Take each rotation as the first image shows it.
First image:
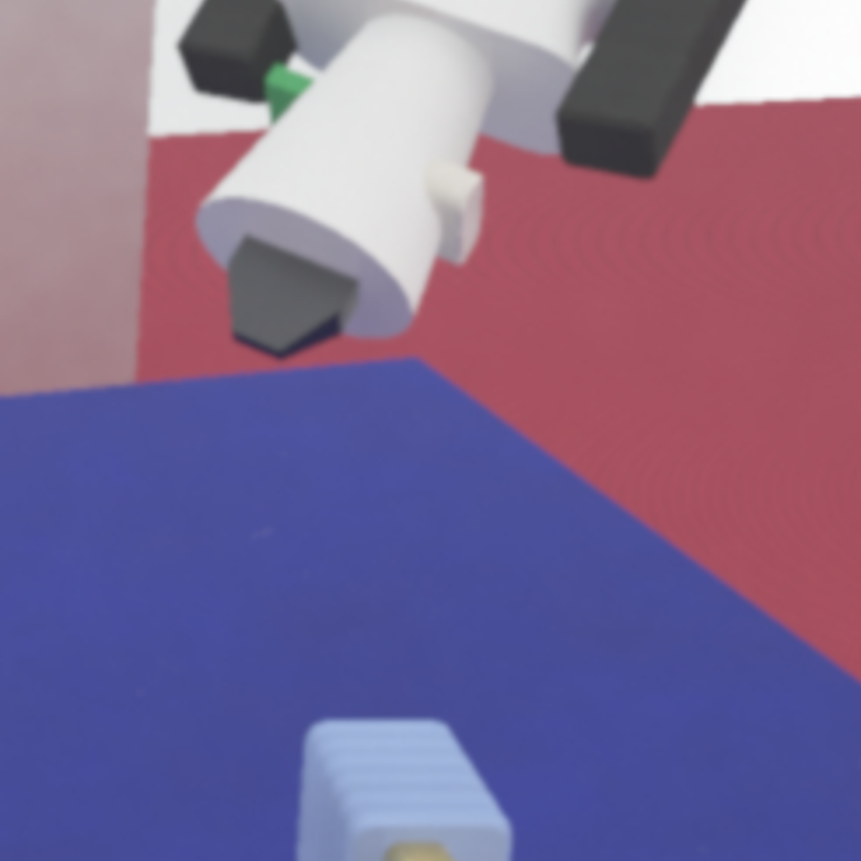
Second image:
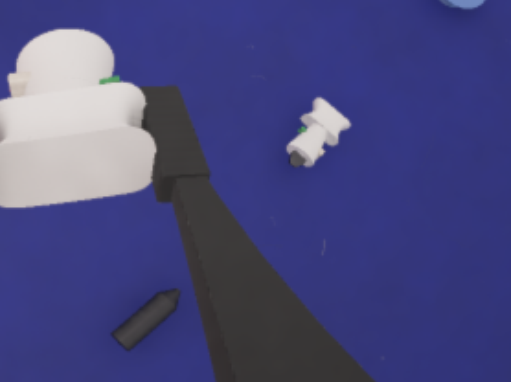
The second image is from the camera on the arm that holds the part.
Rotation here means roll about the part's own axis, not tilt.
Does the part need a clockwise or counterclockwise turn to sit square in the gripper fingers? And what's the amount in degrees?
Counterclockwise, 11.9 degrees

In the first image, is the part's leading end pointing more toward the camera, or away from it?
Toward

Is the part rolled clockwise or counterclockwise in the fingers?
Clockwise
